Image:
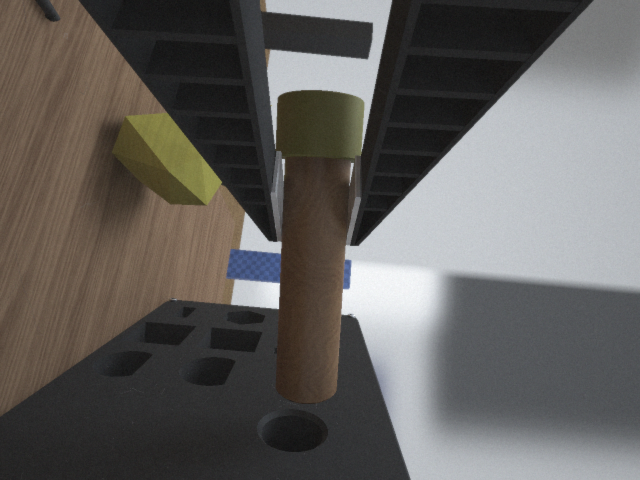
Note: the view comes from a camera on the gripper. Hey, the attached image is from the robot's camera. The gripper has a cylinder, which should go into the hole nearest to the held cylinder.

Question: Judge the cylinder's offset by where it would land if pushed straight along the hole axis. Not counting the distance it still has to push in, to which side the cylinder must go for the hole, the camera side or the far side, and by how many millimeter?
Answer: To the camera side, 1.1 mm.

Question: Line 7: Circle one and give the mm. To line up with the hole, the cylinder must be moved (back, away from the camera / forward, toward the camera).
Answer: Forward, toward the camera, 1.1 mm

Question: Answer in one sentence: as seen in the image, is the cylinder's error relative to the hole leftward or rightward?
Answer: Its error is rightward.

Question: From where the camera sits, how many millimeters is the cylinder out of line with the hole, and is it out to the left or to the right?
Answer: 4.0 mm, to the right

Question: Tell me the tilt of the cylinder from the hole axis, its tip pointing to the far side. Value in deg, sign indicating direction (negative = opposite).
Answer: 1

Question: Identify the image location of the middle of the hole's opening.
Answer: x=292, y=428

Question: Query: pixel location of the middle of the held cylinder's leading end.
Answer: x=306, y=389

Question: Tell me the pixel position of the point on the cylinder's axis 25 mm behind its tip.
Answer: x=309, y=332

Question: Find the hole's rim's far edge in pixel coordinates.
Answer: x=294, y=411

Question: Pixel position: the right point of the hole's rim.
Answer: x=323, y=431

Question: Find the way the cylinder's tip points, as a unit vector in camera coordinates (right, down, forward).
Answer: [-0.05, 0.99, 0.14]

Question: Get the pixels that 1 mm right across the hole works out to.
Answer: 2.4

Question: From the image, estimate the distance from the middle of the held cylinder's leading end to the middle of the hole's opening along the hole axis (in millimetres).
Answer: 17.5

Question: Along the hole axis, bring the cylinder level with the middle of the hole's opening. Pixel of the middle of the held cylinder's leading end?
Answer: x=302, y=427
